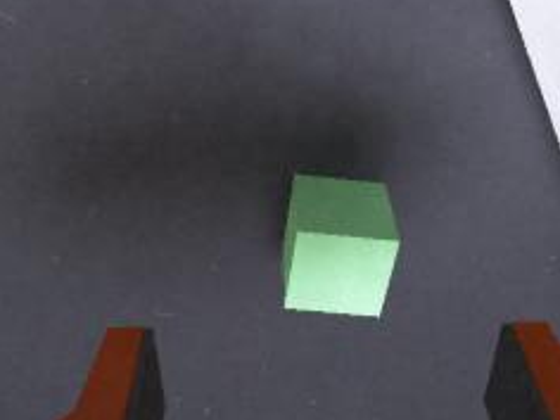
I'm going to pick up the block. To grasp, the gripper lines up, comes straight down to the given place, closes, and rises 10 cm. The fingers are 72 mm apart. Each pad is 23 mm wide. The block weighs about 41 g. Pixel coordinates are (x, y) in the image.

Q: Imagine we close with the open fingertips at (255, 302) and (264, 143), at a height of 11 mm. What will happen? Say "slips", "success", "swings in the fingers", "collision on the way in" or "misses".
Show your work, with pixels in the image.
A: Way in: clear.
The fingers overlap it by 28 mm from their tips.
They meet a corner or a slope.
That's too steep for friction to hold.
Answer: slips
